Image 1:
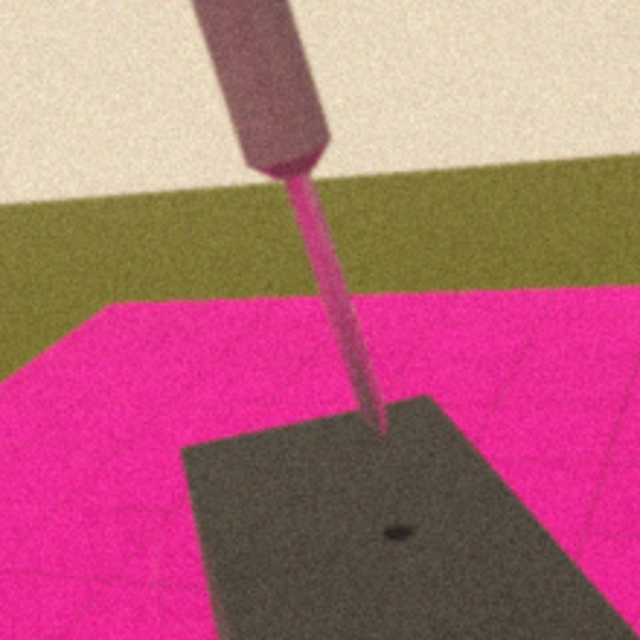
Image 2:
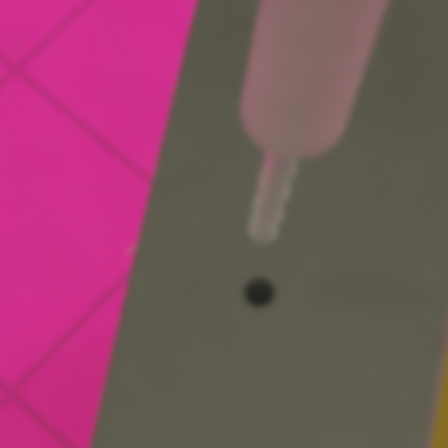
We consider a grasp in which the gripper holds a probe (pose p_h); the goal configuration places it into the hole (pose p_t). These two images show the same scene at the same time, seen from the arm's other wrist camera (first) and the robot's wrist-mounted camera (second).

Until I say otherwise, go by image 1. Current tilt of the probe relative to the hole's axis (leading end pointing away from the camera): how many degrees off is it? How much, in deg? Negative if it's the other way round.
+2
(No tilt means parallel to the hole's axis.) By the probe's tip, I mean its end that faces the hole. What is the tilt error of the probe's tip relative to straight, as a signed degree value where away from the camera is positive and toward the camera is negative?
+2°
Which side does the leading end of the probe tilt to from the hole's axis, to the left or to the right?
Right
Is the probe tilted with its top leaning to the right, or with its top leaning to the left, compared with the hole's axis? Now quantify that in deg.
8 degrees left
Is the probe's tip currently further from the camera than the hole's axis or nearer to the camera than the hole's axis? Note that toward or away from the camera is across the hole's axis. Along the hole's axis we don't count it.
Nearer
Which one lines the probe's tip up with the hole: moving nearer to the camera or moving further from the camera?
Further
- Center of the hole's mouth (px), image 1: [399, 533]
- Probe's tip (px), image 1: [383, 442]
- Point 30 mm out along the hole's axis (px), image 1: [339, 148]
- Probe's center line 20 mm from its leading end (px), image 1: [301, 191]
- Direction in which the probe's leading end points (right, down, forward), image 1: [0.33, 0.91, 0.25]
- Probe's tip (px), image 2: [259, 244]
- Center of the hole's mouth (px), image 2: [259, 292]
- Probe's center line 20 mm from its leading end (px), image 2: [288, 131]
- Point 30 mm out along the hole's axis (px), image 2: [231, 118]
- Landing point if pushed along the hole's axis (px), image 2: [265, 283]
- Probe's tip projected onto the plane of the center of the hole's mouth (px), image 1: [398, 539]
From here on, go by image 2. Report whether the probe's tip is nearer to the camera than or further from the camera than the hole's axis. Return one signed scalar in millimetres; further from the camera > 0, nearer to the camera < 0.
+0.7
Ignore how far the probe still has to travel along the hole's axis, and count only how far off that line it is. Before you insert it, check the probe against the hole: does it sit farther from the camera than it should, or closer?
Farther
